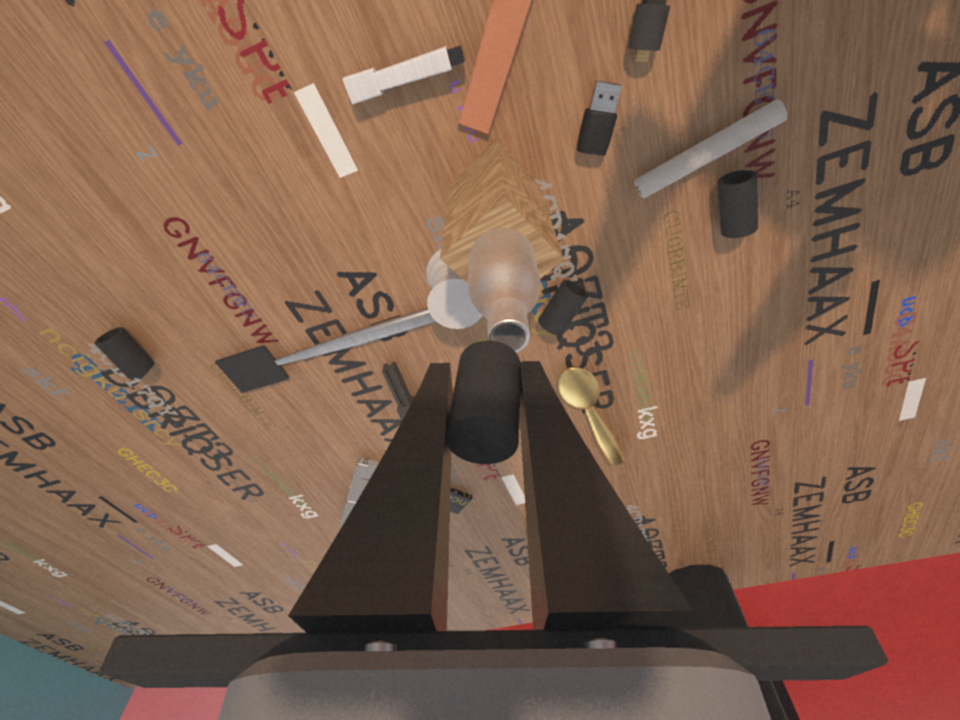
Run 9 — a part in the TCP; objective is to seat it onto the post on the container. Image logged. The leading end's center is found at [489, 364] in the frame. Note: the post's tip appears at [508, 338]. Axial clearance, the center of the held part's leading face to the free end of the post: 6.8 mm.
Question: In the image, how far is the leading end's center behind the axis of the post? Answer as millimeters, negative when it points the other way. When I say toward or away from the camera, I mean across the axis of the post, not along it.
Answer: +4.2
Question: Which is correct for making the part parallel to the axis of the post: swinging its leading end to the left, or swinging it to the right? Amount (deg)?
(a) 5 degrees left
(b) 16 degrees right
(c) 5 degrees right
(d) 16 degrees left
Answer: a
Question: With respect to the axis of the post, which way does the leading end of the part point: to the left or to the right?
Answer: Right
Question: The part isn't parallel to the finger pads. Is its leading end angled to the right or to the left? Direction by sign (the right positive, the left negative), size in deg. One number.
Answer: +5
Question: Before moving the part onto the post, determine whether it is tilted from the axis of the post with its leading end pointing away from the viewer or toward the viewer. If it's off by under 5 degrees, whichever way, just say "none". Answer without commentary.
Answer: none
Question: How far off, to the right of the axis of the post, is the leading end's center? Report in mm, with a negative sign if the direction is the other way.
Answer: -6.1
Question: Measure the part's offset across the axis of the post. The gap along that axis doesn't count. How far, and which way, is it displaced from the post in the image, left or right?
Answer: 6.1 mm left
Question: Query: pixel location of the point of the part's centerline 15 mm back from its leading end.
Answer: [486, 399]
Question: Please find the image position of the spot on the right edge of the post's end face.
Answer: [529, 336]
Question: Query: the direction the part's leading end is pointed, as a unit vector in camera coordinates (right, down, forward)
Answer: [0.08, -0.64, 0.76]
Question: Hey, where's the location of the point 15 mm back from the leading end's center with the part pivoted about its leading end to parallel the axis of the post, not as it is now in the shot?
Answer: [490, 398]
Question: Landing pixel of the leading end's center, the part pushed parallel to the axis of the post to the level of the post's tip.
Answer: [489, 350]
